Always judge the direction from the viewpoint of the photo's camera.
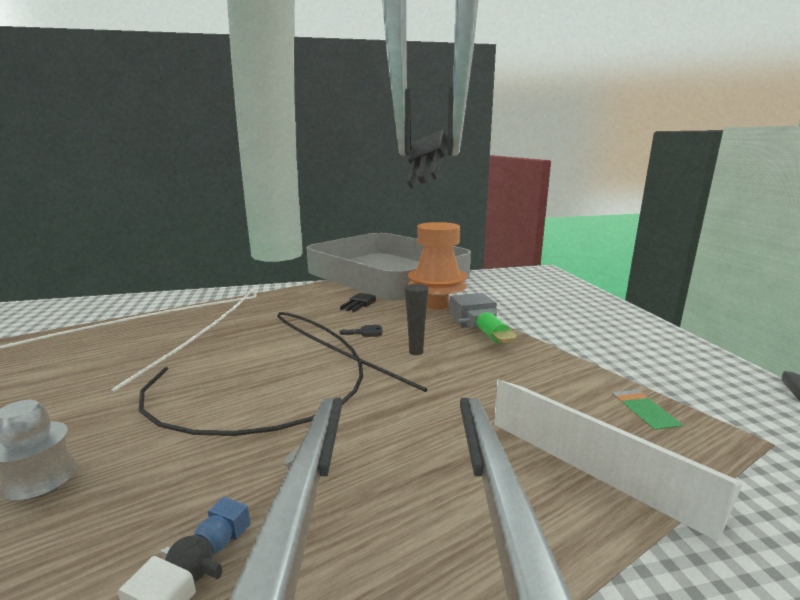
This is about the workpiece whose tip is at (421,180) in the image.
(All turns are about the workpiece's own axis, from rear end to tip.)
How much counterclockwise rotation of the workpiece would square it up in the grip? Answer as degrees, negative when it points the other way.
-24
